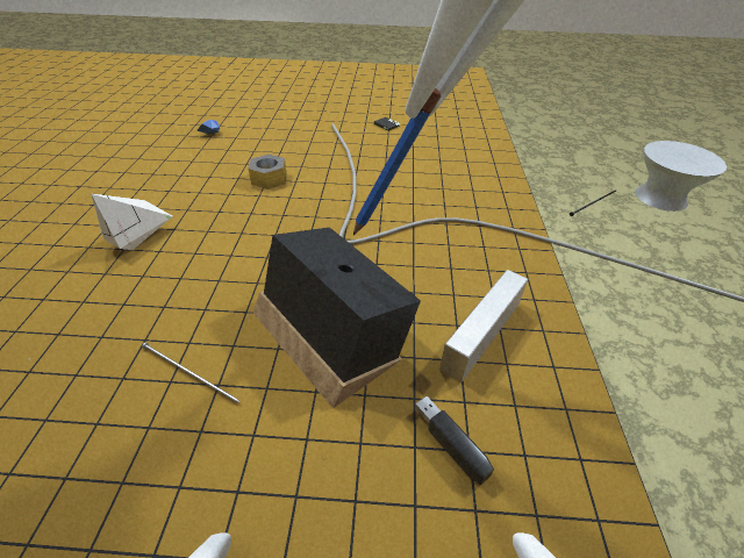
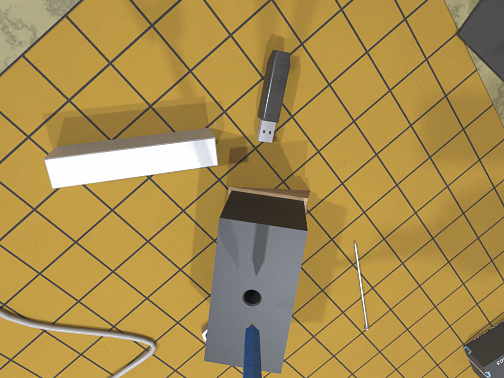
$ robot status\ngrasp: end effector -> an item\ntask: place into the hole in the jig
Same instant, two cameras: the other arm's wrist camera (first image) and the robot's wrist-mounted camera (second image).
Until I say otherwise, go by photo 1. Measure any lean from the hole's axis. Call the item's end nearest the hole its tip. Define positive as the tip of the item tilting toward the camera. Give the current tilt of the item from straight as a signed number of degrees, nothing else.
-15
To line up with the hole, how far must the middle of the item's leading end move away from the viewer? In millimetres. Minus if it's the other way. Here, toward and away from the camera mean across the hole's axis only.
+2
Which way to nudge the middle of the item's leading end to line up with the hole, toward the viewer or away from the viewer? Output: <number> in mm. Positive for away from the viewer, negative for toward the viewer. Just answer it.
+2
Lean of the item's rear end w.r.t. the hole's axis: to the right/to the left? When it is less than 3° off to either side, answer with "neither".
right
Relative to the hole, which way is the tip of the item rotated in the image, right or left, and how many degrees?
Left, 11 degrees
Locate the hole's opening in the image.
(346, 267)
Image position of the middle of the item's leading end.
(353, 235)
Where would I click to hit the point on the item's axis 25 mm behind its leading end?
(372, 201)
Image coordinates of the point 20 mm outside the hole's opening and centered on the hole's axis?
(354, 237)
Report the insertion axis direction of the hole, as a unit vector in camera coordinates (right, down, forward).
[-0.26, 0.82, 0.51]
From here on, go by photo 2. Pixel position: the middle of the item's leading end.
(252, 324)
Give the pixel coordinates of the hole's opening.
(251, 297)
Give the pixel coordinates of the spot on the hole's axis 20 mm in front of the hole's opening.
(248, 322)
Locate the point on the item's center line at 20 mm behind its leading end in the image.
(252, 341)
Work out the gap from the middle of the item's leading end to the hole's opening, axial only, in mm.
23
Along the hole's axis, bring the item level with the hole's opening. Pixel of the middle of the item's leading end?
(255, 297)
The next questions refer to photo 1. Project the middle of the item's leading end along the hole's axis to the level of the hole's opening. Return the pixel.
(344, 269)
